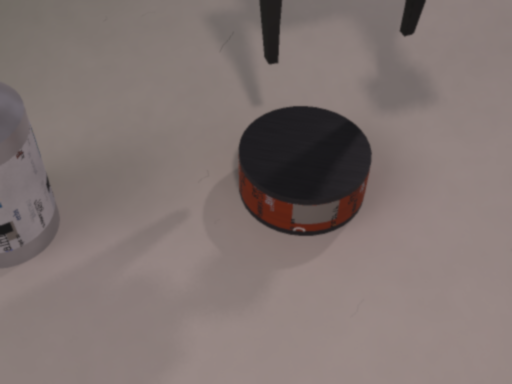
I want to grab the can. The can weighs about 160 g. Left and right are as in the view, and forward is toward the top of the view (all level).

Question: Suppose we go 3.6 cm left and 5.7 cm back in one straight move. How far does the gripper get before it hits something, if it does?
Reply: All the way
